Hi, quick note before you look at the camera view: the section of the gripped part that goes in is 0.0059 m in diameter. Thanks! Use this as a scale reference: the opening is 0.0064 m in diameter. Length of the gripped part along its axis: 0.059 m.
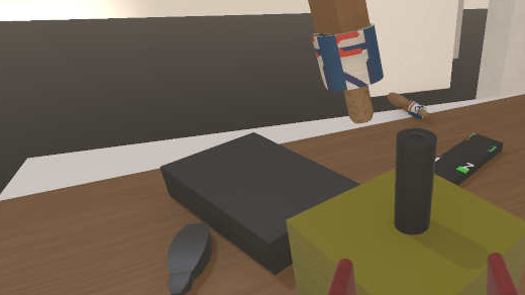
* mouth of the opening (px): [416, 137]
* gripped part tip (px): [362, 119]
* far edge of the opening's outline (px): [416, 132]
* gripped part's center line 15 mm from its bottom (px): [349, 57]
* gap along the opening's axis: 19.1 mm
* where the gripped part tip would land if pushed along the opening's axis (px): [364, 185]
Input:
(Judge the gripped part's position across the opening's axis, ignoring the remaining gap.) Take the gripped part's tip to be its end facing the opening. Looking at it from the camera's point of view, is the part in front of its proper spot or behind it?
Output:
front
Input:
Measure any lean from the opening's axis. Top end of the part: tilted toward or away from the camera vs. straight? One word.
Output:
away
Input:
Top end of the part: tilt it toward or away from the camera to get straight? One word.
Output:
toward
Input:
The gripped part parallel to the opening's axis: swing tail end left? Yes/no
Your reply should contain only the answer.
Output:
no
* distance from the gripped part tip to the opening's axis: 33.7 mm
